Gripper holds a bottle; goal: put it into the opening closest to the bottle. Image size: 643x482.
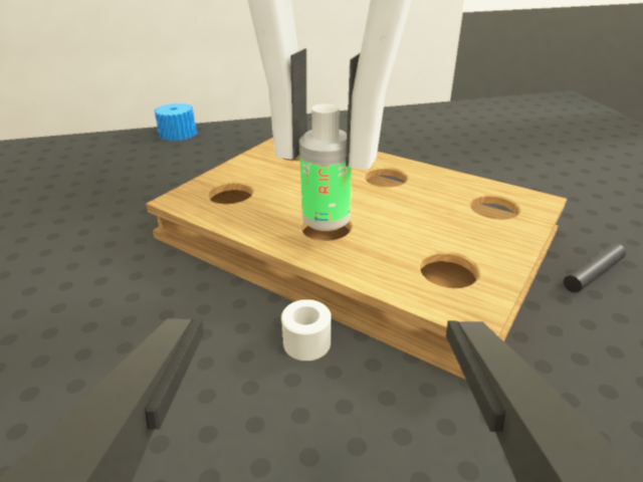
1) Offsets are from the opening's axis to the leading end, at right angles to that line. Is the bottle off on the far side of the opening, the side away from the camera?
No

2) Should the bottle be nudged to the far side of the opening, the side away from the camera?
Yes
